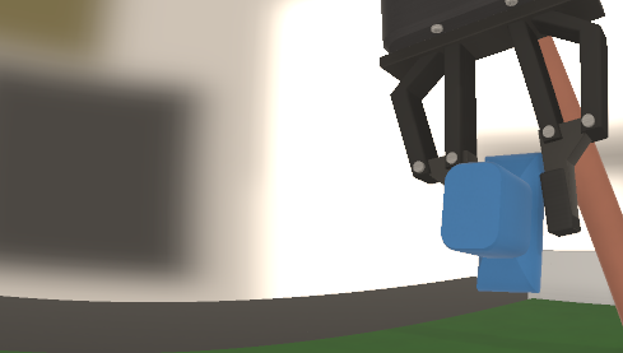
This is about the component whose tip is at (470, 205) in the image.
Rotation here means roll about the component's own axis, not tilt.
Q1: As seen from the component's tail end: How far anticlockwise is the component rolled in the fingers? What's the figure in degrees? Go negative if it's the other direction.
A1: +10
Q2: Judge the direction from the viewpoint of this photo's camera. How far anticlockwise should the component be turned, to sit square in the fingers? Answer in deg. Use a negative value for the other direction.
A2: +10
